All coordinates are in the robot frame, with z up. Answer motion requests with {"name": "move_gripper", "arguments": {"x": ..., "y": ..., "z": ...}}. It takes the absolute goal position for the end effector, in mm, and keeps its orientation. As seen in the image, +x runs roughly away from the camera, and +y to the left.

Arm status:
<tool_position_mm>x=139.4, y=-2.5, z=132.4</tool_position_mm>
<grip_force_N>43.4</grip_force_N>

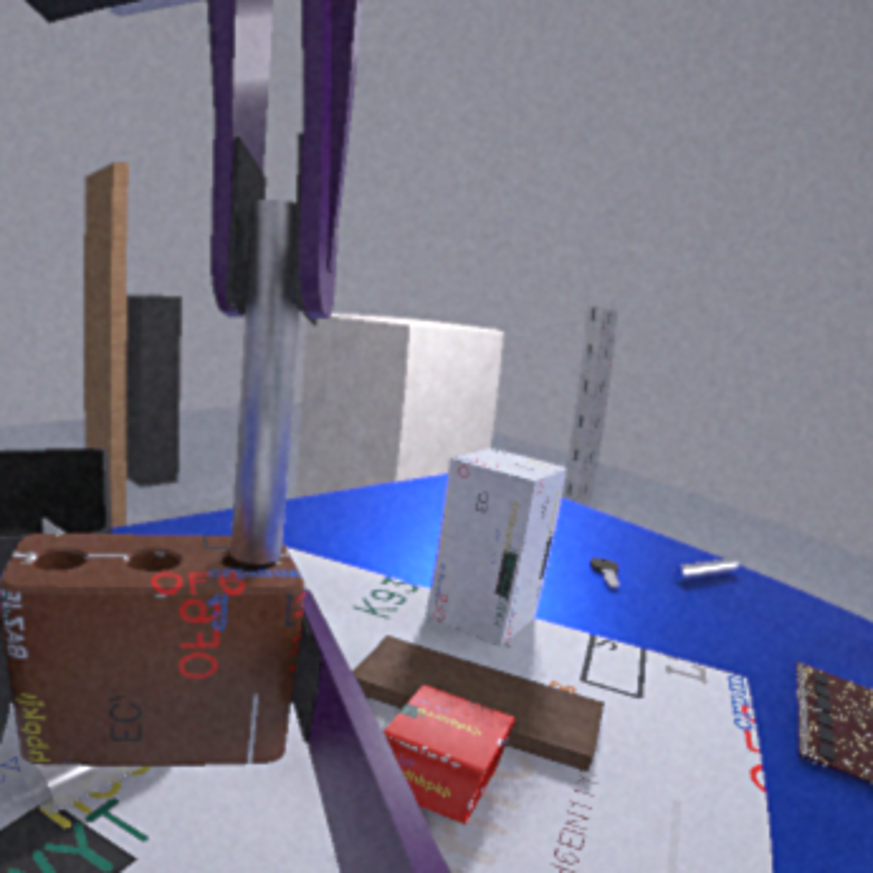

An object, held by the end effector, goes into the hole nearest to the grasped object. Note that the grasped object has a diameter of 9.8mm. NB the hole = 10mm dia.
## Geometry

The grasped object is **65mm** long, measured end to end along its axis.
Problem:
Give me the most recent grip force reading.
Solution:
43.4 N
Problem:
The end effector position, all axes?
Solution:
x=139.4, y=-2.5, z=132.4
